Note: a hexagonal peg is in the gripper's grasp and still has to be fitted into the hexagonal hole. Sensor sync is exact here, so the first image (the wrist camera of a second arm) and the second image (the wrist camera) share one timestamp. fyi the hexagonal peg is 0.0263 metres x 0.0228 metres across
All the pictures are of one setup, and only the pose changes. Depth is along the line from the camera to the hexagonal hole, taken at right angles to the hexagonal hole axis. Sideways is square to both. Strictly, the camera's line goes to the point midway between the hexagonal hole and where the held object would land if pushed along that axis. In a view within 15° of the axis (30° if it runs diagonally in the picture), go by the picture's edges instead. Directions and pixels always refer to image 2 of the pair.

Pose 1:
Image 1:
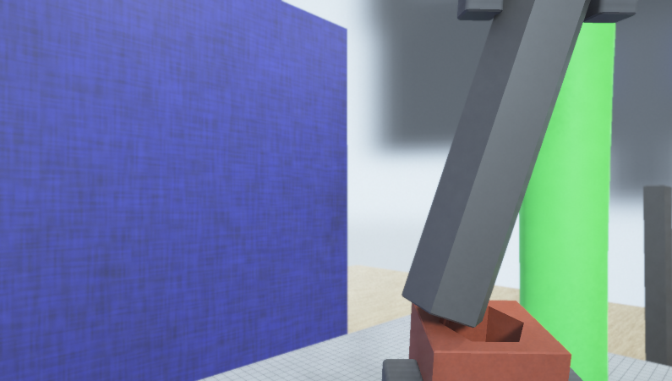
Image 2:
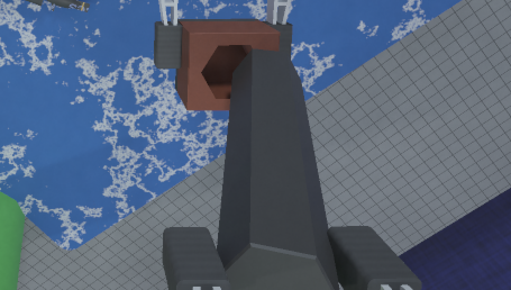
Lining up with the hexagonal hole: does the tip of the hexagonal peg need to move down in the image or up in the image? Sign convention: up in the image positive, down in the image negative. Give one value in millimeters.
+0.3
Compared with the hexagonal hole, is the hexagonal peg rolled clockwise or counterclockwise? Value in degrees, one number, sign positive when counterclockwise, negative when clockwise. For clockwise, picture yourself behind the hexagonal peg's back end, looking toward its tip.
-1
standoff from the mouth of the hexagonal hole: 3.8 mm

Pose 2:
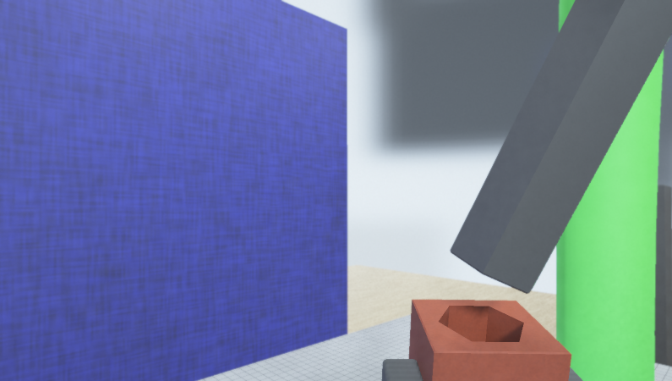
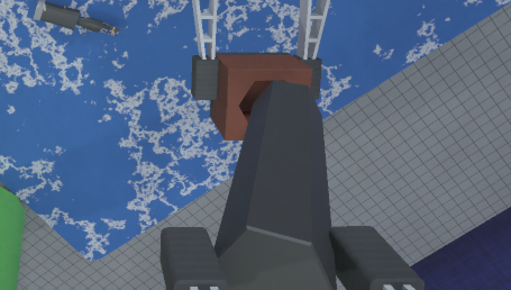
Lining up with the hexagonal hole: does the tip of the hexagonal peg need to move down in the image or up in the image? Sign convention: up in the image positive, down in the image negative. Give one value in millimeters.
-5.6
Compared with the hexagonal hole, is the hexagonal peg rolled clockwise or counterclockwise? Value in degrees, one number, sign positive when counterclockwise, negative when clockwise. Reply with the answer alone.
-3
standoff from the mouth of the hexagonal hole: 18.7 mm

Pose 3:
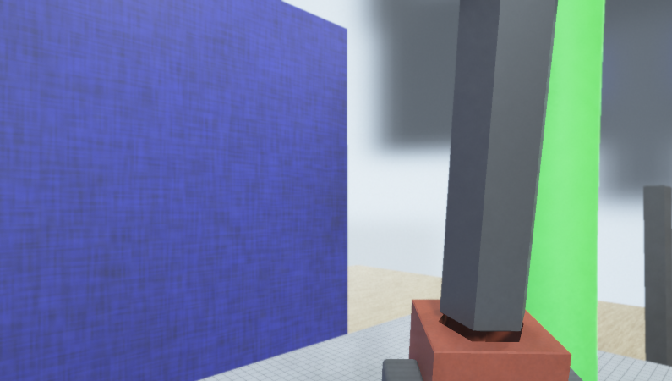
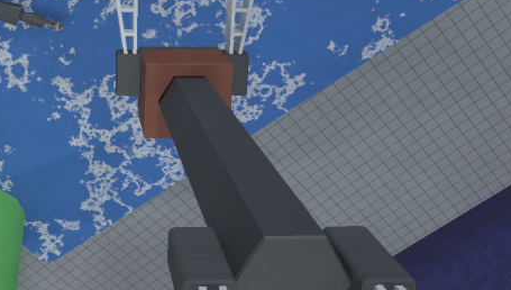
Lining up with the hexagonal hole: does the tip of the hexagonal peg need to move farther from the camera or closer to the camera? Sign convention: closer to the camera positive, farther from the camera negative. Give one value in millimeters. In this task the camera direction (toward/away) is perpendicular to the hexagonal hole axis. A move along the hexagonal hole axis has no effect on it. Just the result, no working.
-0.1
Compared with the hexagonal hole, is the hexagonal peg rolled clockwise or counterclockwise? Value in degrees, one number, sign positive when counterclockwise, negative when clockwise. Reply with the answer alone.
0
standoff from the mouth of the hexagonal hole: 2.8 mm

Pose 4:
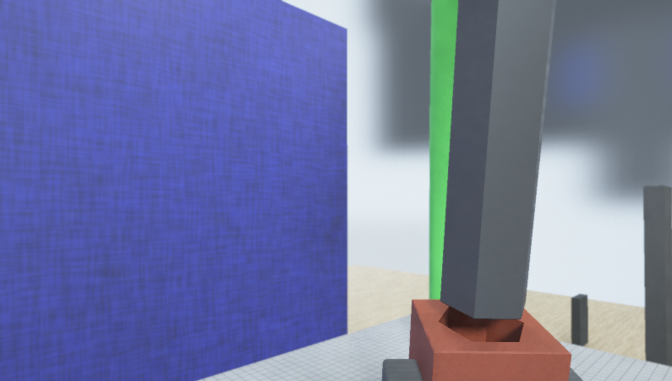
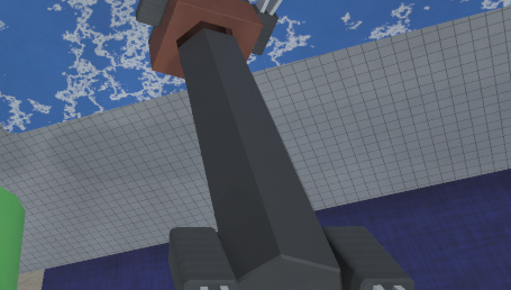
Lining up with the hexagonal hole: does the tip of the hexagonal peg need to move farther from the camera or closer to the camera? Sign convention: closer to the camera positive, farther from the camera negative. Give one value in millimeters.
0.0
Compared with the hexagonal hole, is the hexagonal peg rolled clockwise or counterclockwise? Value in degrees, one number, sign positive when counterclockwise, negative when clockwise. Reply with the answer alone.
0
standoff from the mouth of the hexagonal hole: 6.3 mm
